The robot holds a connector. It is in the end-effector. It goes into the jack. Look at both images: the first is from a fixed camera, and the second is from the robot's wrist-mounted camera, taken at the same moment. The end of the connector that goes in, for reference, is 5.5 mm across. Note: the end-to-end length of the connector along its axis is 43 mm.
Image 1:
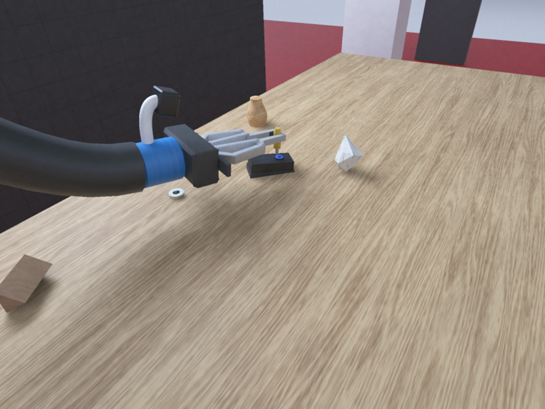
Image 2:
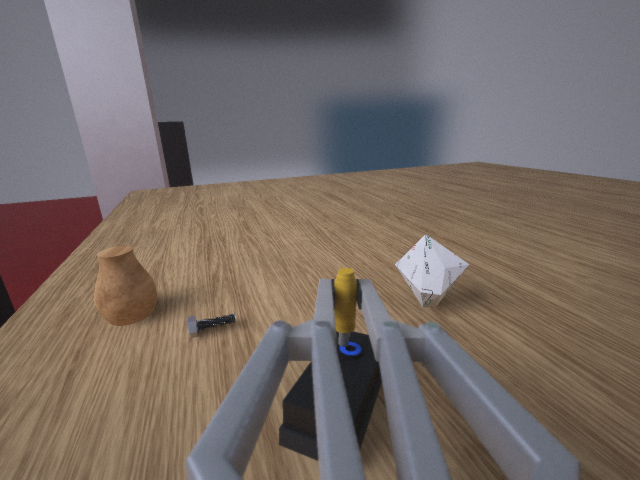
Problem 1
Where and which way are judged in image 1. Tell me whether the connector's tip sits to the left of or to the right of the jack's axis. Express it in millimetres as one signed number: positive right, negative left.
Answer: -4.1
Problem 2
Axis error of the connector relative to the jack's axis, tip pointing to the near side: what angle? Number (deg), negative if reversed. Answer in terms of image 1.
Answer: -1
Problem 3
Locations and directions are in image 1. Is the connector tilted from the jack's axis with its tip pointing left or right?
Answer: Right
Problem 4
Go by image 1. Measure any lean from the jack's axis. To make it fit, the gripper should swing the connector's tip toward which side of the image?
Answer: Left
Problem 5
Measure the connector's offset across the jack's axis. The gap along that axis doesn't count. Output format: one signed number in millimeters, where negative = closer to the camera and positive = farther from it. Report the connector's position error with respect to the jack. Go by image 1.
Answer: 1.7
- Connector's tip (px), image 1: (276, 154)
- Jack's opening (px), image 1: (279, 156)
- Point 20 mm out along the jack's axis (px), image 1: (280, 144)
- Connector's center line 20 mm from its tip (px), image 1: (277, 142)
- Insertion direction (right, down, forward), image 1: [-0.06, 0.82, 0.56]
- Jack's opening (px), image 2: (350, 348)
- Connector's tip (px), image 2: (343, 344)
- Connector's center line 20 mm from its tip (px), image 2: (344, 311)
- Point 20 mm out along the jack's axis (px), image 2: (351, 315)
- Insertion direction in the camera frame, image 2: [-0.01, 0.96, 0.27]
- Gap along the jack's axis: 3.6 mm
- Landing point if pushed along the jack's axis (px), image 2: (343, 350)
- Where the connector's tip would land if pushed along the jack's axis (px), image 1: (276, 156)
